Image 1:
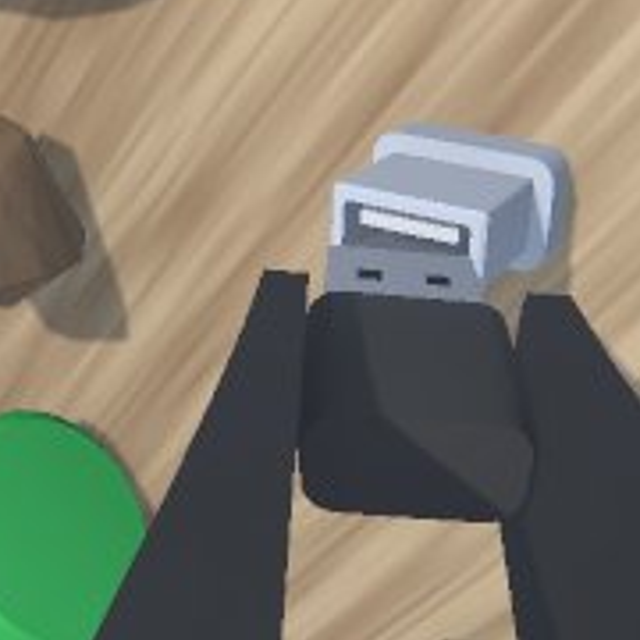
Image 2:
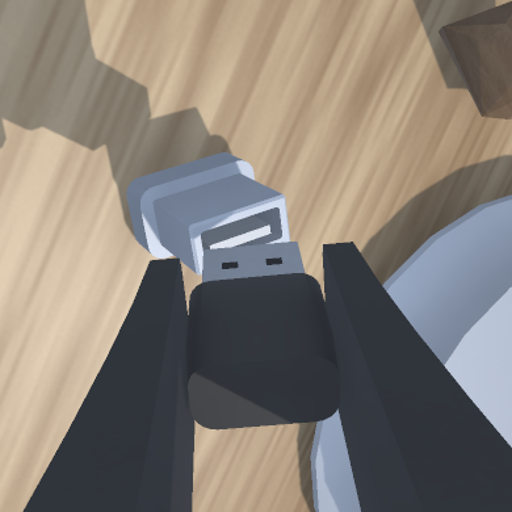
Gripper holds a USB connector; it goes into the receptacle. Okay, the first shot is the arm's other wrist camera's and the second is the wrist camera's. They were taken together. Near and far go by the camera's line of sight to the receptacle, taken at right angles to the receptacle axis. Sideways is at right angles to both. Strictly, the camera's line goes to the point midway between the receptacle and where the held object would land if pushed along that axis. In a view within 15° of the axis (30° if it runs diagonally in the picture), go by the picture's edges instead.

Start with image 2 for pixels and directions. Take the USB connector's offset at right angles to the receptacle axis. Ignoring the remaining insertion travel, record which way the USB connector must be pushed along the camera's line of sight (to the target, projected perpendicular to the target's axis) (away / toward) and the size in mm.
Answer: Away, 2.2 mm

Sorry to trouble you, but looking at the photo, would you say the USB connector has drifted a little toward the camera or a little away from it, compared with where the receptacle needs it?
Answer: toward

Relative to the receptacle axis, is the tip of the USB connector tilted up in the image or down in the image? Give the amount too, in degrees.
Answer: Up, 18°

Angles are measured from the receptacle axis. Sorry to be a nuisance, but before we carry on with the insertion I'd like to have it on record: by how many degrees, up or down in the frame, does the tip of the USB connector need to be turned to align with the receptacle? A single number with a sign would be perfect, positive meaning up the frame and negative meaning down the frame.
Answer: -18°

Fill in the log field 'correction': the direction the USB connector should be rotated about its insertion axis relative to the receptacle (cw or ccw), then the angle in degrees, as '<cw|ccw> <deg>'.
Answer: ccw 3

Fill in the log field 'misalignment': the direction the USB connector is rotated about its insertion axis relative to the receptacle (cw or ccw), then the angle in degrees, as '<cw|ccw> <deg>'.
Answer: cw 3

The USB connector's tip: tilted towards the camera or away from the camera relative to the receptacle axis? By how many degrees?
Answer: Away, 20°

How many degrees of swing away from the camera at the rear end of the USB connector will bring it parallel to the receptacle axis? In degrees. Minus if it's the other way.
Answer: 20

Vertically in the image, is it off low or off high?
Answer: Low

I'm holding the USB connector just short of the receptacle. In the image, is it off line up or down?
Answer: down
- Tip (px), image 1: (398, 274)
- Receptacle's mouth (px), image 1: (404, 238)
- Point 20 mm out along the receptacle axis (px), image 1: (294, 314)
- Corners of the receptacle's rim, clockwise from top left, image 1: (344, 199), (471, 226), (466, 278), (341, 249)
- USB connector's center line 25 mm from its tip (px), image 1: (413, 432)
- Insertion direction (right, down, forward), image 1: [0.46, -0.30, 0.84]
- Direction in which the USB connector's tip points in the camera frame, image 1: [0.01, -0.39, 0.92]
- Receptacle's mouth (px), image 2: (242, 235)
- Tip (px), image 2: (251, 260)
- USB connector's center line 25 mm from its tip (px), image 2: (261, 367)
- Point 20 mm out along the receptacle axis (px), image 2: (325, 288)
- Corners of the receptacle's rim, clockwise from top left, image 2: (200, 232), (279, 206), (282, 237), (205, 265)
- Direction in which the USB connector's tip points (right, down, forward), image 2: [0.01, -0.39, 0.92]
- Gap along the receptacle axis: 8.0 mm
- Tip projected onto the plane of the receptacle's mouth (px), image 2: (223, 241)
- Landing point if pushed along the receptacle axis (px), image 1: (435, 246)

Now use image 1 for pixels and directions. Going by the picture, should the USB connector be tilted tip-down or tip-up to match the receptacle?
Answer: tip-down

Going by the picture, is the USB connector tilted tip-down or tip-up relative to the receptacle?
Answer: tip-up
